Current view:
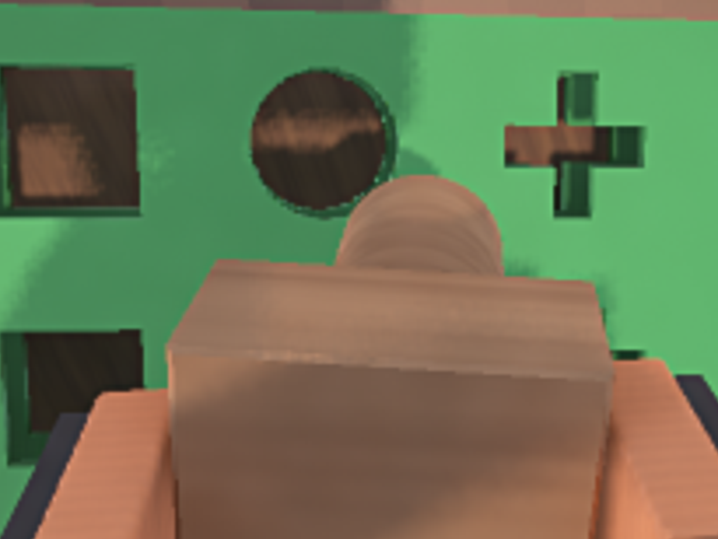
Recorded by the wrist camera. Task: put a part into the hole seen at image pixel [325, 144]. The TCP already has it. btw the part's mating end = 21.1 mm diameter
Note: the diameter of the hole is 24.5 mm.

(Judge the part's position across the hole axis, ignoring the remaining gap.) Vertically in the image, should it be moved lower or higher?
Higher
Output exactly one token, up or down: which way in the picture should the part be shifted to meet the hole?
up
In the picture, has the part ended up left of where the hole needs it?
No
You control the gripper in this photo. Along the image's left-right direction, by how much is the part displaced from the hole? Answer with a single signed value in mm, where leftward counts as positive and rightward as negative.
-10.3 mm
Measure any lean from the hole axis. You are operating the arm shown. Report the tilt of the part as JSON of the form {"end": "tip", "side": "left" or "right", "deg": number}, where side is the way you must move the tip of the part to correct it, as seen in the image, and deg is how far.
{"end": "tip", "side": "left", "deg": 10}
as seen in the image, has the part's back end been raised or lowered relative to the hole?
it's been lowered.
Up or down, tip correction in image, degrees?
Down 13°
